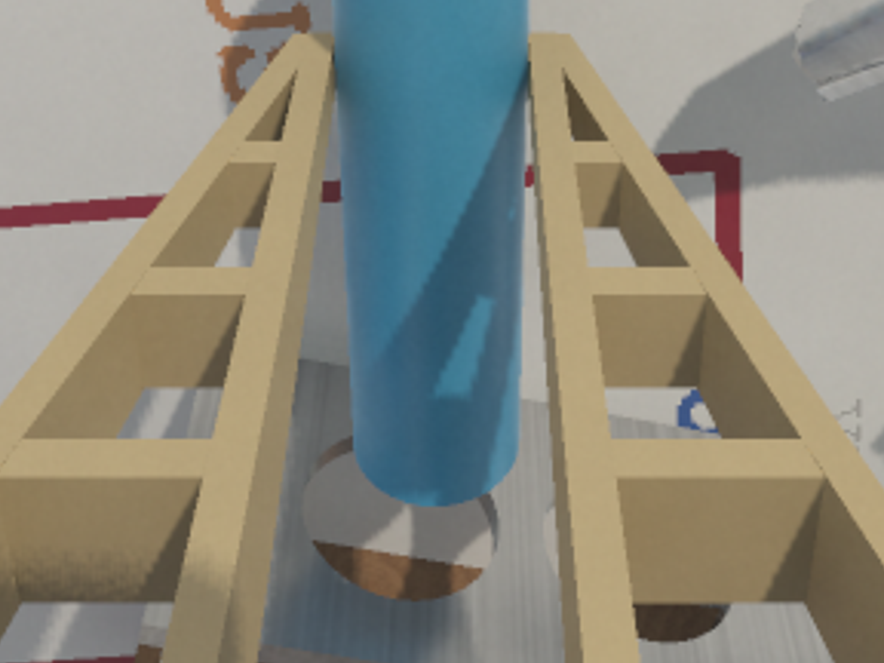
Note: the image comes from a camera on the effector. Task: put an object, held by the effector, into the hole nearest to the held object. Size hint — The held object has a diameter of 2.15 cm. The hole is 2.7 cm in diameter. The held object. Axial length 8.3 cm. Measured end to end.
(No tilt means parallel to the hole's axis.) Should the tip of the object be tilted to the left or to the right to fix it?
The tip should be tilted to the left.
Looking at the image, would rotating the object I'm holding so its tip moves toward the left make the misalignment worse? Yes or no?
No
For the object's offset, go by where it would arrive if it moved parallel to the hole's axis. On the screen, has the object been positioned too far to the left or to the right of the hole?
It has been positioned too far to the right.
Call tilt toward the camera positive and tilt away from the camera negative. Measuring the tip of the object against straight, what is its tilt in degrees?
-4°
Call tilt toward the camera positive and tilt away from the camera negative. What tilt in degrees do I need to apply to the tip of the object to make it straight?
+4°
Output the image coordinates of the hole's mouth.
(401, 510)
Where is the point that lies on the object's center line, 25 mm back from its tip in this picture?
(434, 299)
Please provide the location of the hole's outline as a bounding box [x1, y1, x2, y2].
[301, 430, 498, 600]
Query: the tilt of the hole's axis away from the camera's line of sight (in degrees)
42
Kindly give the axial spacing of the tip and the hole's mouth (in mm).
11.9
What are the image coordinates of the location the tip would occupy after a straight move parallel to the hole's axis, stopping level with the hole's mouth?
(416, 513)
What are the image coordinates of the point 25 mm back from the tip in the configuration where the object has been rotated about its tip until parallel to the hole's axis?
(482, 302)
